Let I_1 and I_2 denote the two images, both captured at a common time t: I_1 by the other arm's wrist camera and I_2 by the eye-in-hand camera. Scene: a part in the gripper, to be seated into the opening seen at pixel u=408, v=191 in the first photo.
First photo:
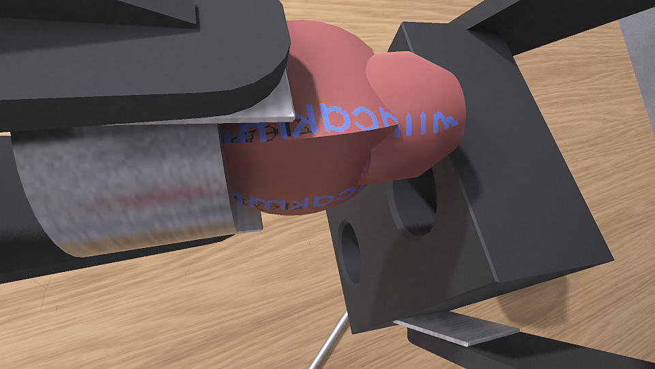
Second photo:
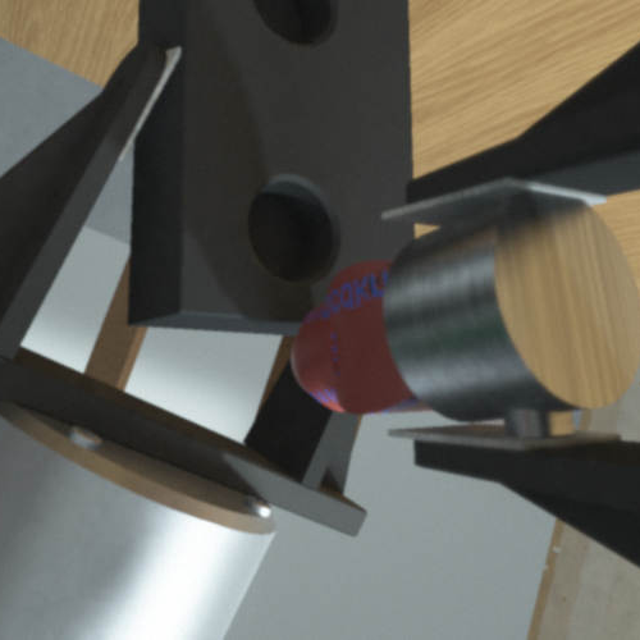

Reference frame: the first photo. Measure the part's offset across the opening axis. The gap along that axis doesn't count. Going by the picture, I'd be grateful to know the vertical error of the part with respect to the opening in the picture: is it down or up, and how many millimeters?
Up, 12 mm
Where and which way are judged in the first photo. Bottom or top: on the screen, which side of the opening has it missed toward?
top
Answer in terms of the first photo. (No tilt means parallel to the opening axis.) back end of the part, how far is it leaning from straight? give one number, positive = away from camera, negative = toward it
+5.4°
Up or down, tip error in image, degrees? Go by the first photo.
Up 3.0°
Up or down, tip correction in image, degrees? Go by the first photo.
Down 3.0°
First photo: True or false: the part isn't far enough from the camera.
True
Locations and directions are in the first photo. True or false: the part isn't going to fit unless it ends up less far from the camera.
False
